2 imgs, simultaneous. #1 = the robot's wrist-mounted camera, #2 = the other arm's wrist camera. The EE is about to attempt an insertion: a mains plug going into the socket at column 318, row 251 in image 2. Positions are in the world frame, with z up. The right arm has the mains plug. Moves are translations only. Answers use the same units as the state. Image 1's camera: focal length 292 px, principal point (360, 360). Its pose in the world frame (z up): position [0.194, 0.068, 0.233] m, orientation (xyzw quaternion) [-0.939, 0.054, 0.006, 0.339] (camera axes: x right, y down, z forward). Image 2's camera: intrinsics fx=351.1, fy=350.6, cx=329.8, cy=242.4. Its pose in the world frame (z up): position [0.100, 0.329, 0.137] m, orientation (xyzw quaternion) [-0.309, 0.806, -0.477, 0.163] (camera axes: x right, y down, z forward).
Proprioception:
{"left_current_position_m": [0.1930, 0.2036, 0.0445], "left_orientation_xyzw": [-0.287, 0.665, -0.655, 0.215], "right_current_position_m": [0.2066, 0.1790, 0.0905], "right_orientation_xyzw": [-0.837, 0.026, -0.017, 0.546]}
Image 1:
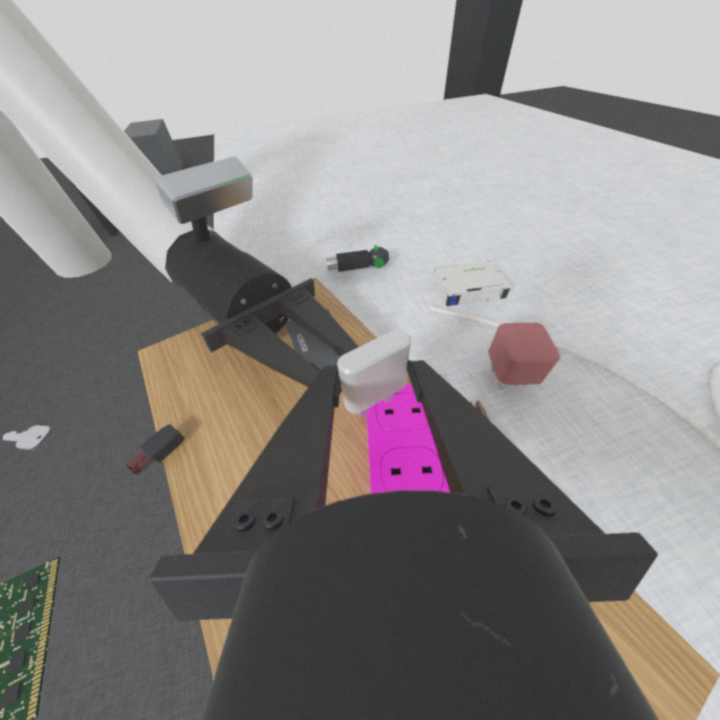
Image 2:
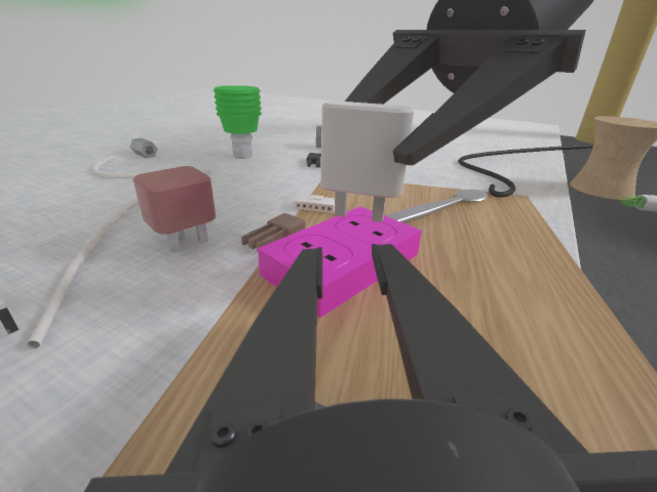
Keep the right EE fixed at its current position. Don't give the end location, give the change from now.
[0.0000, 0.0000, 0.0000]
